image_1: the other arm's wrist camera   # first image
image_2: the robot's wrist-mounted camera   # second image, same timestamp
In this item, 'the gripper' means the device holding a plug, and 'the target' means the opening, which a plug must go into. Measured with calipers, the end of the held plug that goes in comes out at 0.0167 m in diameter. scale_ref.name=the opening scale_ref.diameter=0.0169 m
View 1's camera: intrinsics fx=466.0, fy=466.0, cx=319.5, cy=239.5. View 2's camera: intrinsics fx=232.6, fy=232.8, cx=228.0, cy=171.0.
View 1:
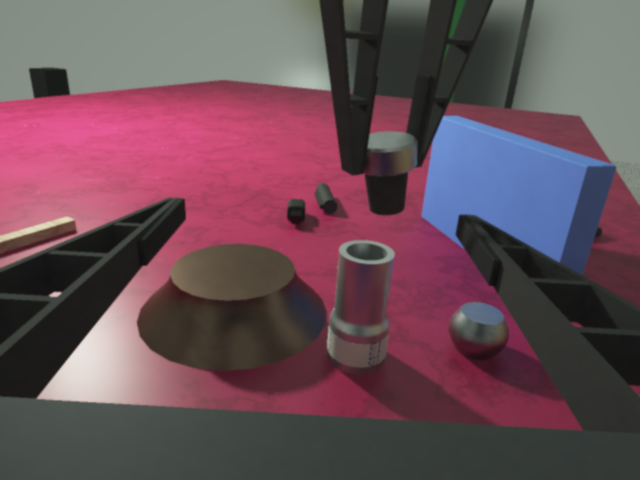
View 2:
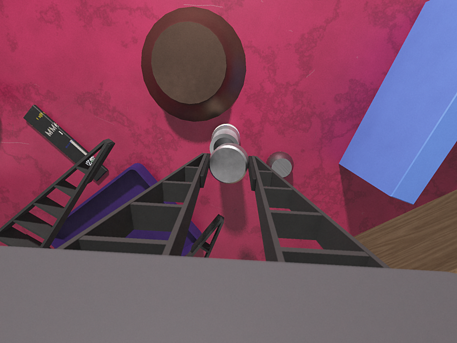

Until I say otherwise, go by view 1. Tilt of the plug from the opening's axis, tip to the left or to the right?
Right
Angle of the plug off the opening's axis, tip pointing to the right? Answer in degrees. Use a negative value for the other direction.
7
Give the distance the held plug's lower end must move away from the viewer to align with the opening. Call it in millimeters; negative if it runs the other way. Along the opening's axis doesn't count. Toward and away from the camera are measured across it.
-5.1
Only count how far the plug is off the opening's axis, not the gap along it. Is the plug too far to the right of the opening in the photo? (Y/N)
Y
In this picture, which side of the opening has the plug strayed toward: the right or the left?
It has strayed toward the right.
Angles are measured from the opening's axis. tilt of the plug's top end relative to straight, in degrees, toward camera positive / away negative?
+6°
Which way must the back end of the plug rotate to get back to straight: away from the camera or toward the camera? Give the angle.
Away from the camera, 6°
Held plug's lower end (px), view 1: (386, 207)
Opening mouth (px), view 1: (366, 251)
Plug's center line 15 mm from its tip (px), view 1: (386, 172)
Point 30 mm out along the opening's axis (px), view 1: (374, 180)
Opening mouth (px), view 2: (224, 148)
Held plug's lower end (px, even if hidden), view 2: (234, 154)
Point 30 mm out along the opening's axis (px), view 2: (222, 158)
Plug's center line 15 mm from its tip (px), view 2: (231, 160)
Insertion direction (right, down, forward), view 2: [0.02, -0.31, 0.95]
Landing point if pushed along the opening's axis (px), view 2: (234, 149)
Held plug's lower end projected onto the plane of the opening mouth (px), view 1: (382, 248)
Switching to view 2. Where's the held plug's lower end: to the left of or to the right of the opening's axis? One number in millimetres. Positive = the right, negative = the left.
7.9
